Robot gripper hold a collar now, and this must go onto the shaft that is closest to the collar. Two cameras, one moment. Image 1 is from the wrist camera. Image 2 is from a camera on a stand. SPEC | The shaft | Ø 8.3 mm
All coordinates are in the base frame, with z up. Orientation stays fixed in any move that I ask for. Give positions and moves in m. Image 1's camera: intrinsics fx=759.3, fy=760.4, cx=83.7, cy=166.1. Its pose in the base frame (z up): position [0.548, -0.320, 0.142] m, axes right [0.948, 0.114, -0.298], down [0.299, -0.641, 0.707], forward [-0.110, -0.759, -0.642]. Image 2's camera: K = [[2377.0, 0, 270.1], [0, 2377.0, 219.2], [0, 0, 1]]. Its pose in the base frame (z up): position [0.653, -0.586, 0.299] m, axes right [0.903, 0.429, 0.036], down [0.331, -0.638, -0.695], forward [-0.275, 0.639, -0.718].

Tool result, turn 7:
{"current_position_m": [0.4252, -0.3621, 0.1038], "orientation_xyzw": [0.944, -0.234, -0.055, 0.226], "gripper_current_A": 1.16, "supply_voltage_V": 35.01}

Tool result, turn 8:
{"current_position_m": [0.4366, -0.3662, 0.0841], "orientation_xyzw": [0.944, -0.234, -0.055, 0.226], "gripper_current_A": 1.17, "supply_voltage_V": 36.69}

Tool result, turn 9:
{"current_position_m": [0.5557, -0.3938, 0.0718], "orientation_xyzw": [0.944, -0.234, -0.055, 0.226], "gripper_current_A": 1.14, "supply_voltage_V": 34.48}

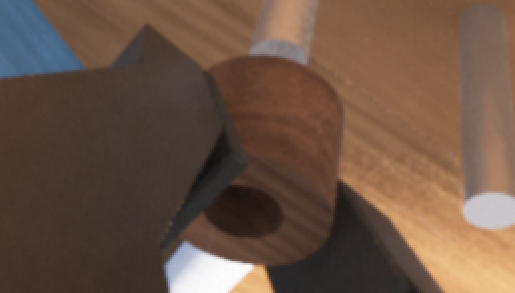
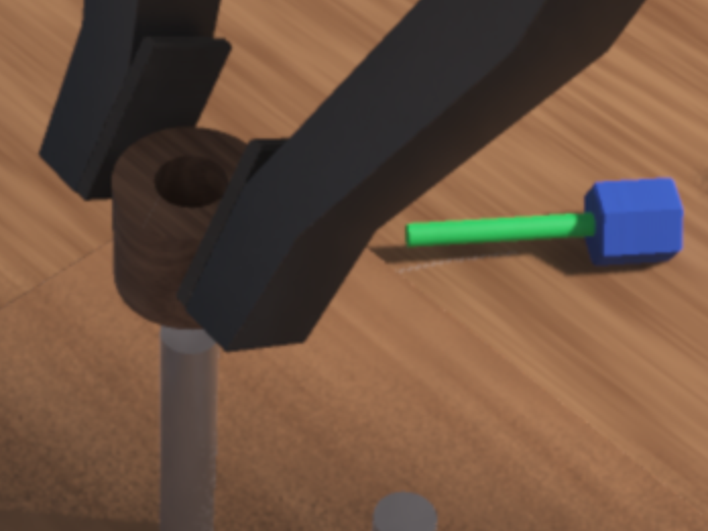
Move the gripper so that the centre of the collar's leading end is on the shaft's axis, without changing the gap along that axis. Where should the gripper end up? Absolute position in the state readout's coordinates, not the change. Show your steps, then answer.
Now at [0.5557, -0.3938, 0.0718]
Move by [0.0002, -0.0001, 0.0000]
x: 0.5557 + 0.0002 = 0.5559
y: -0.3938 - 0.0001 = -0.3939
z: 0.0718 + 0.0000 = 0.0718
Answer: [0.5559, -0.3939, 0.0718]
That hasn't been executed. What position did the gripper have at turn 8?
[0.4366, -0.3662, 0.0841]
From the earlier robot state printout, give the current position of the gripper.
[0.5557, -0.3938, 0.0718]
